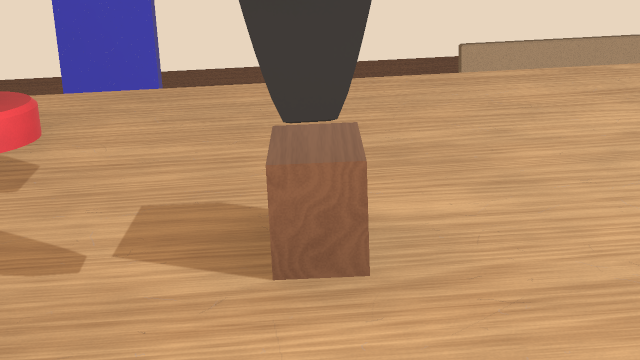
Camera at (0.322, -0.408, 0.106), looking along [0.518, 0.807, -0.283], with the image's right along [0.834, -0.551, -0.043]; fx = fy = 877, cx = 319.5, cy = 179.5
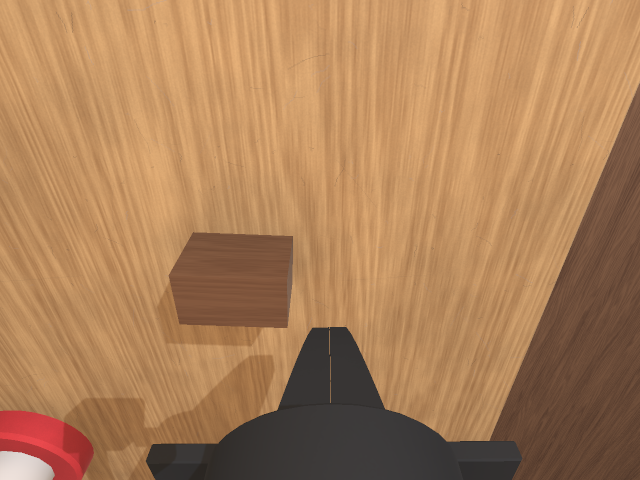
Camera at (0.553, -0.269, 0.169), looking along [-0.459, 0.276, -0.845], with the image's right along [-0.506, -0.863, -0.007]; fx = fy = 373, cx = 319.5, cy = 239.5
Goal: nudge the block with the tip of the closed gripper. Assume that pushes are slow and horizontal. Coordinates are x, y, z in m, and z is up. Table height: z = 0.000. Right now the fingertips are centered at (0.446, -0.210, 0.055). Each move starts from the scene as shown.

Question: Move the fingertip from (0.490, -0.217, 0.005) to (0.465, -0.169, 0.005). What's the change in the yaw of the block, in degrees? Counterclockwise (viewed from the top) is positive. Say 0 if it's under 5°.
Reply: -32

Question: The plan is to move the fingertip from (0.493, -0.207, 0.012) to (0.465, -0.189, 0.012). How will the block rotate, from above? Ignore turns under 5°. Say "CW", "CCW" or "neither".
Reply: CW

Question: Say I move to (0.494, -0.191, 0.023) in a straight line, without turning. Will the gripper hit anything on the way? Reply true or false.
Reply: true

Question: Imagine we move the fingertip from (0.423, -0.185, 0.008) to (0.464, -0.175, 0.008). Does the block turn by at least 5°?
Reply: Yes.

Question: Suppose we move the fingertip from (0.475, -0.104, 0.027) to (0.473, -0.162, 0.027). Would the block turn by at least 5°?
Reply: No.

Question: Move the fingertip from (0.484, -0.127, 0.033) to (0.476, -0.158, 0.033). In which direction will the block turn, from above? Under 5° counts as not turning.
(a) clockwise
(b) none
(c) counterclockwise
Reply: b

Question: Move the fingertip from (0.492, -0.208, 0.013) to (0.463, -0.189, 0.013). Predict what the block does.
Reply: It slides, and turns clockwise by about 40° (seen from above).

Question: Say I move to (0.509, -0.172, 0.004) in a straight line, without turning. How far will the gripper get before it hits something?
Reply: About 0.033 m

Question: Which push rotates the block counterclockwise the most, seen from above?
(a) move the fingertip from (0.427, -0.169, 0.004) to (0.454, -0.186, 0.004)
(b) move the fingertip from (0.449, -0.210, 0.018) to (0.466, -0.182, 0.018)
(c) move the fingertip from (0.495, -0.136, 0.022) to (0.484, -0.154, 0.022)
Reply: (a)
